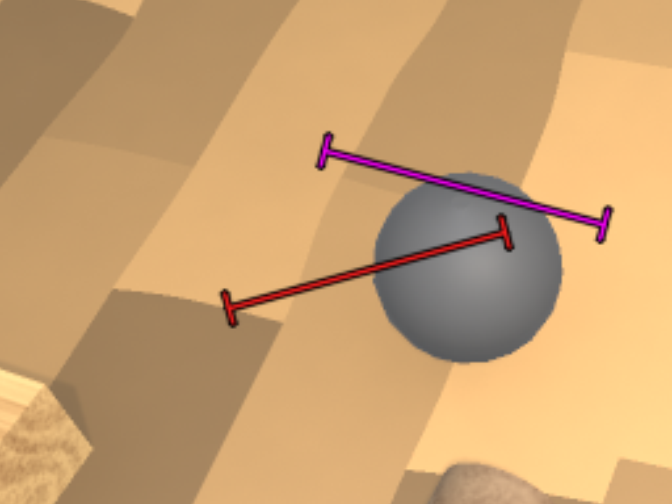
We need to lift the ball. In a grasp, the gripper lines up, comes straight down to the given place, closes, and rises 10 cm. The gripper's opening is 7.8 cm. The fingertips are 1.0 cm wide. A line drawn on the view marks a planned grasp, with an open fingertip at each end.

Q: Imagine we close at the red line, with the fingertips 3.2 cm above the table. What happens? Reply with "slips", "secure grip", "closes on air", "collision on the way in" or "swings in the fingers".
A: collision on the way in
